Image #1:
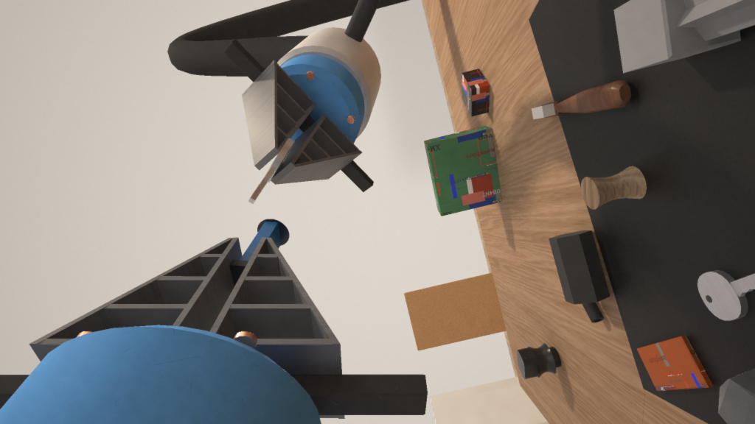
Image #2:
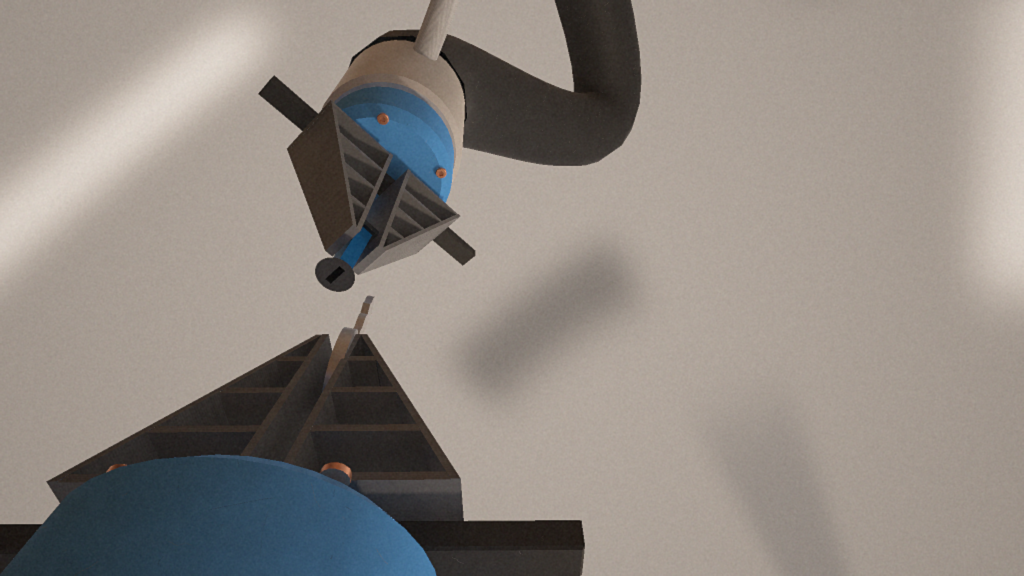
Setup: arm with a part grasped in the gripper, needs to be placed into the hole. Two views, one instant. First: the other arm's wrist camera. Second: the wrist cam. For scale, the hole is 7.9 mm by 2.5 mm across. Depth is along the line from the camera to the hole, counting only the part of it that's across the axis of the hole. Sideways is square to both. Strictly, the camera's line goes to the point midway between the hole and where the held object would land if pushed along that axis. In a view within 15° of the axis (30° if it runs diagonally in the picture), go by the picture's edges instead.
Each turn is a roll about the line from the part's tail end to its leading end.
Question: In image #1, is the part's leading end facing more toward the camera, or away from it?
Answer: Toward
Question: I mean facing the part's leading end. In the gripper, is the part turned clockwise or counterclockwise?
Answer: Counterclockwise
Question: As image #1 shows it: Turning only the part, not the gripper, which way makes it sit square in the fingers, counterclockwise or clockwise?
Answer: Clockwise
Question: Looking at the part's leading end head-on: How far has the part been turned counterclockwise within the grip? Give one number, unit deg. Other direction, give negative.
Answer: 15
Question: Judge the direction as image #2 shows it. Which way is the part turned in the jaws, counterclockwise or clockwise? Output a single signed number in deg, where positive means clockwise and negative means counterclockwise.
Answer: 15
